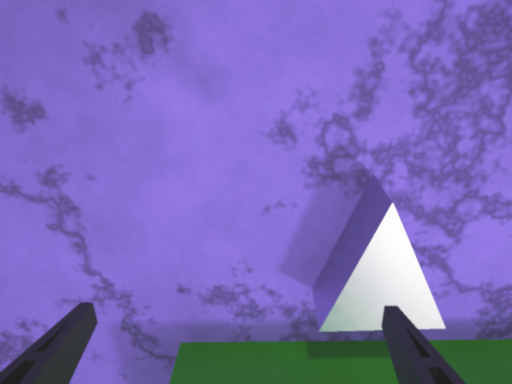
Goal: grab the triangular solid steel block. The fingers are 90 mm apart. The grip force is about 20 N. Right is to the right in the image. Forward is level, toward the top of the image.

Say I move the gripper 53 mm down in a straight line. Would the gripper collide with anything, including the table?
No.
